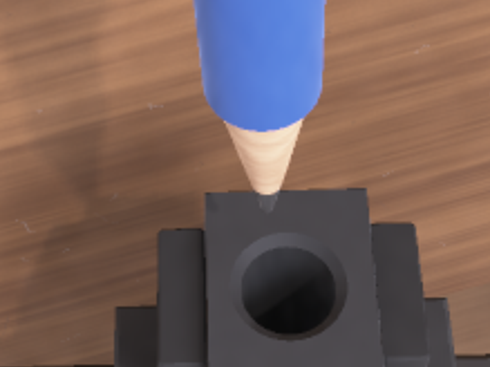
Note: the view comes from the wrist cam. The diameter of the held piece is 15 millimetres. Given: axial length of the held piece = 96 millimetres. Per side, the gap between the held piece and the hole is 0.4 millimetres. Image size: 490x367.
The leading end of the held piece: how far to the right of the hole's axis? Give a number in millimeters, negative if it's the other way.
-3.8
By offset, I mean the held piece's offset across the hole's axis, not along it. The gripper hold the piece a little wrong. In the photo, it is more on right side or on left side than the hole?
Left side
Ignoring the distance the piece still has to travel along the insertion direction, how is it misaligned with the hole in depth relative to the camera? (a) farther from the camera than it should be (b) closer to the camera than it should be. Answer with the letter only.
a
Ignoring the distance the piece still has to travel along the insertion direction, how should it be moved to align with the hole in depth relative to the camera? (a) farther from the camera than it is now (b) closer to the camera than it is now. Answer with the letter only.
b
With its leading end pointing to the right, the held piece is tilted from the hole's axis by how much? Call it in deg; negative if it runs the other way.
2
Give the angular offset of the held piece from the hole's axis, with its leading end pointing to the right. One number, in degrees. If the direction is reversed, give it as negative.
2
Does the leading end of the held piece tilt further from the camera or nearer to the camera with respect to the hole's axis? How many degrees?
Further, 1°
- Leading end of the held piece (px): (267, 208)
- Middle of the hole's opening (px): (288, 285)
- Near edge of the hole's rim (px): (286, 330)
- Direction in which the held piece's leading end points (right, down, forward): [0.05, 0.53, 0.84]
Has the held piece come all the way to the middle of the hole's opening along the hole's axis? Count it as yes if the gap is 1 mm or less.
No
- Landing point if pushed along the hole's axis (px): (265, 277)
